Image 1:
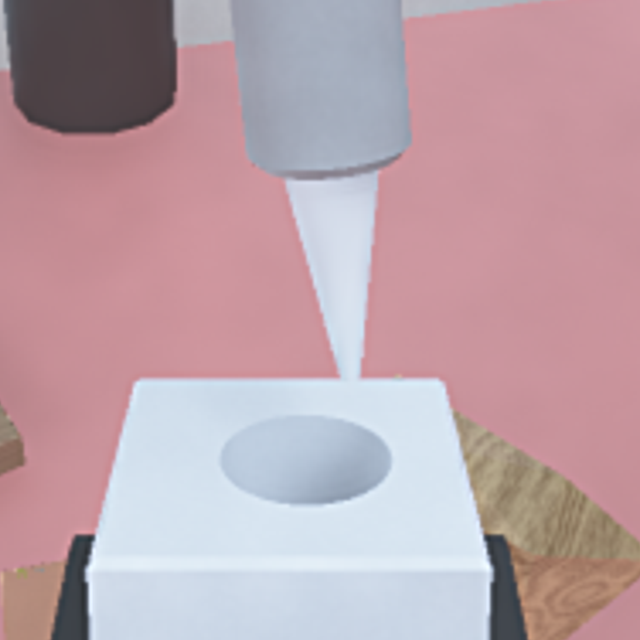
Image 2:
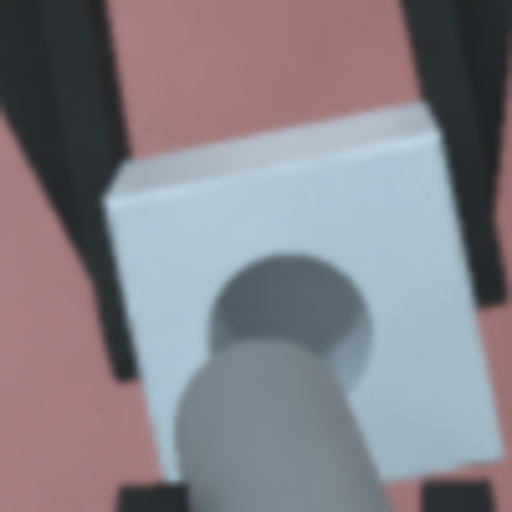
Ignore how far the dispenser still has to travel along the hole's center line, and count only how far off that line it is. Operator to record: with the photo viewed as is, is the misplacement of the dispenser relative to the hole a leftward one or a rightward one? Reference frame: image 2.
Leftward
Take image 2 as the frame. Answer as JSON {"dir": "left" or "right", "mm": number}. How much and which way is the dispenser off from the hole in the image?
{"dir": "left", "mm": 3.7}
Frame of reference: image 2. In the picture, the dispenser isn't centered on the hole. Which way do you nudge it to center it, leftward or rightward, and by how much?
Rightward, 3.7 mm
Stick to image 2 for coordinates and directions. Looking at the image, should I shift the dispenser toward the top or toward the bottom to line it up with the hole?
Shift it toward the bottom of the image.
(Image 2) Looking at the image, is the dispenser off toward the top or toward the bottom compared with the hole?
It's off toward the top of the image.
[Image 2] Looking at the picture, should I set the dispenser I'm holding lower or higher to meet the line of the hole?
lower
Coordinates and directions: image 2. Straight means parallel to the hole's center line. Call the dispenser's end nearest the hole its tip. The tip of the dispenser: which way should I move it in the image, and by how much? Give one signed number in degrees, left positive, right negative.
-6°
